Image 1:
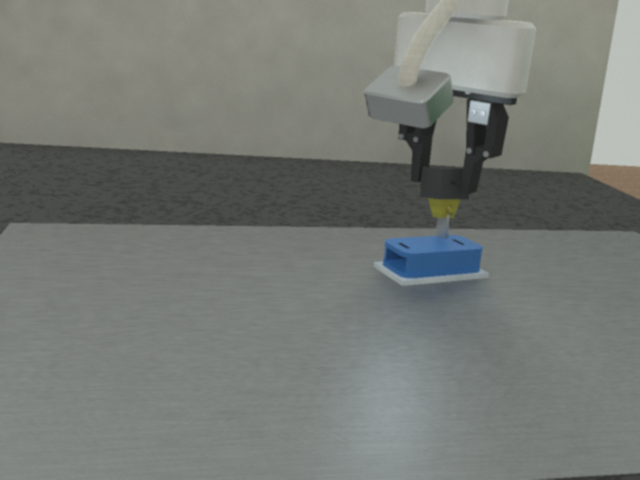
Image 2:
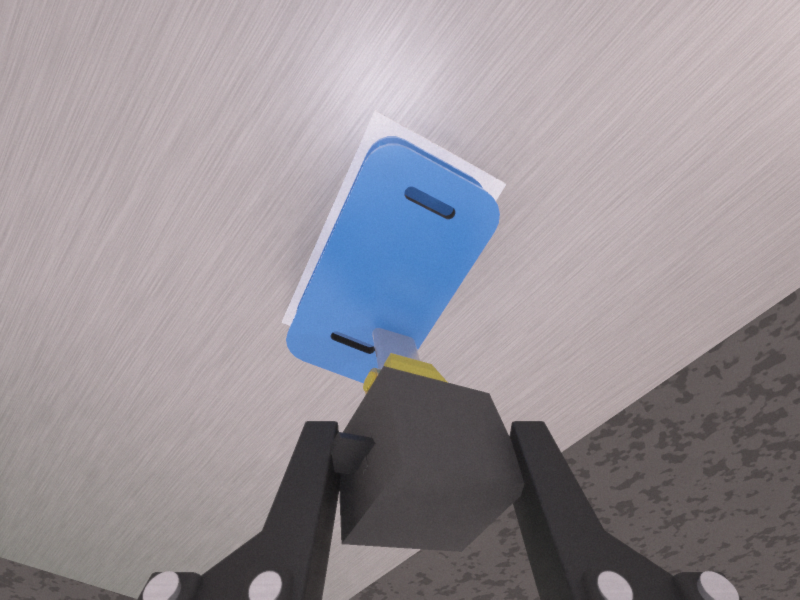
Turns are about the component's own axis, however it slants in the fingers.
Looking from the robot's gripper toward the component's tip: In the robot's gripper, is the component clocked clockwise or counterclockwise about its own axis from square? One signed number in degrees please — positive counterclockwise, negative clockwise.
-27

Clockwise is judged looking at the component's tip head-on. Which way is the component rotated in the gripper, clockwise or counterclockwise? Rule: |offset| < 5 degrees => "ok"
Counterclockwise
